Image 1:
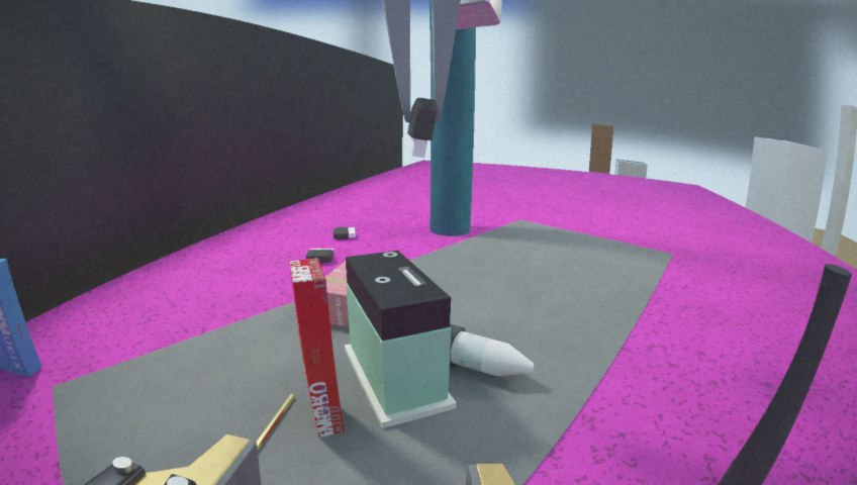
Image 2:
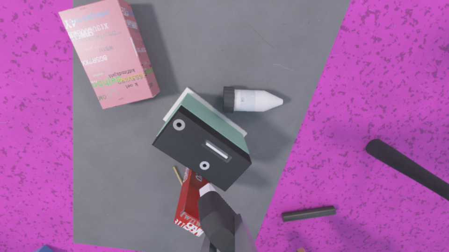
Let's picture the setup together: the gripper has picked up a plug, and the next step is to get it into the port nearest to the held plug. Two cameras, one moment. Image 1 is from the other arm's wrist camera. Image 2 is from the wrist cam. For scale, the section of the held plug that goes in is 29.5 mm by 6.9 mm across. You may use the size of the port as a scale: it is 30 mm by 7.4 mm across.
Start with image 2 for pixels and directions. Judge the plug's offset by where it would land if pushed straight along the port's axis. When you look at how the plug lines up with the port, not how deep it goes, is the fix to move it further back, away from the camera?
Yes

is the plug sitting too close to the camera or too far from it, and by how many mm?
too close to the camera, 4.1 mm

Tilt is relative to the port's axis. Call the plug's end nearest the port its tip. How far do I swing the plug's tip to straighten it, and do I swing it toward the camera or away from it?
3°, toward the camera

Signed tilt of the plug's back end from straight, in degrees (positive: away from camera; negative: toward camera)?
-3°

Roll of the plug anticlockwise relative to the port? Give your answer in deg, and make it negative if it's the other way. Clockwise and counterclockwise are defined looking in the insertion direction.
-17

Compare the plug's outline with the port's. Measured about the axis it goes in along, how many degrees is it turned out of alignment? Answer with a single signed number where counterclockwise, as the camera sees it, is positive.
-17 degrees

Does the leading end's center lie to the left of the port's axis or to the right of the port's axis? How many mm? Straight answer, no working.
0.1 mm right

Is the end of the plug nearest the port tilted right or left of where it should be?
left

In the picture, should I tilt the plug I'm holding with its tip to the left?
No
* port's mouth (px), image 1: [411, 275]
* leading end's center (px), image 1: [416, 153]
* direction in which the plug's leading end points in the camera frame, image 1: [-0.18, 0.94, 0.31]
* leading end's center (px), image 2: [219, 202]
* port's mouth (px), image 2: [217, 151]
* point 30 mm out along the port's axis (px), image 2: [217, 169]
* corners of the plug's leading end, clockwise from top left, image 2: [198, 189], [208, 182], [237, 215], [228, 221]
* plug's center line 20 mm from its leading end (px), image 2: [226, 228]
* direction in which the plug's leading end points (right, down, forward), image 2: [-0.20, -0.30, 0.93]
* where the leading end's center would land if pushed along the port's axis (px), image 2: [217, 147]
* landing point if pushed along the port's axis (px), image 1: [415, 273]
